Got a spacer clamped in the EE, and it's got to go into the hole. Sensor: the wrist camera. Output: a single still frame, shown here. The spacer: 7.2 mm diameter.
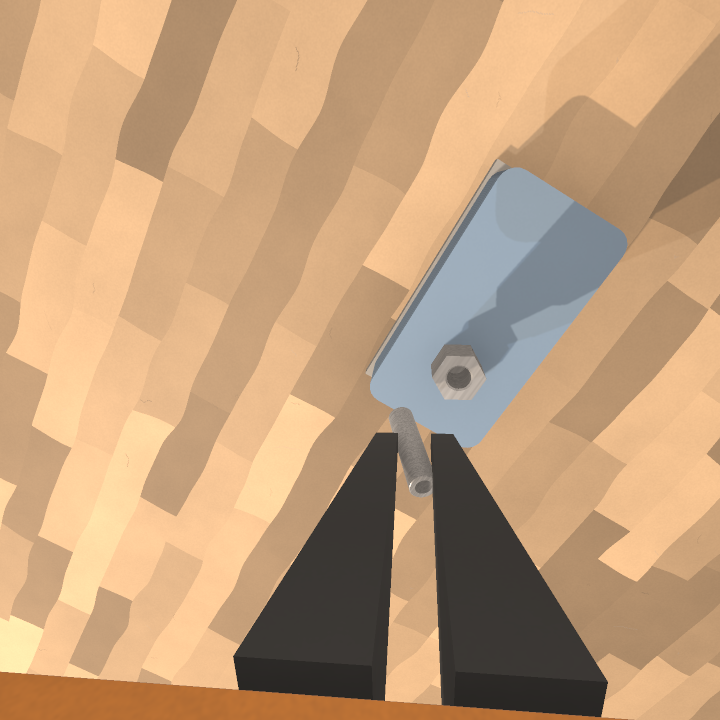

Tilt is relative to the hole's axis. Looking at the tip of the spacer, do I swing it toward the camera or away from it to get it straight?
Away
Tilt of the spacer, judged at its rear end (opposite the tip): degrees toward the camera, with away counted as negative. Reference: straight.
-11°
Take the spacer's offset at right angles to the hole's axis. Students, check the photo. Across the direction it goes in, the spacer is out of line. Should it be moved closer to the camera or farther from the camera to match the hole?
Closer
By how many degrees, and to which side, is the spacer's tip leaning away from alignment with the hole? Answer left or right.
12 degrees, left
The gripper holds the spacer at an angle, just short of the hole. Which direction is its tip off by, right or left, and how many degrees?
Left, 12 degrees
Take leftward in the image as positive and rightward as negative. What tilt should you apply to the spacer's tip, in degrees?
-12°
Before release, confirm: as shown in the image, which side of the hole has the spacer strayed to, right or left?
Left
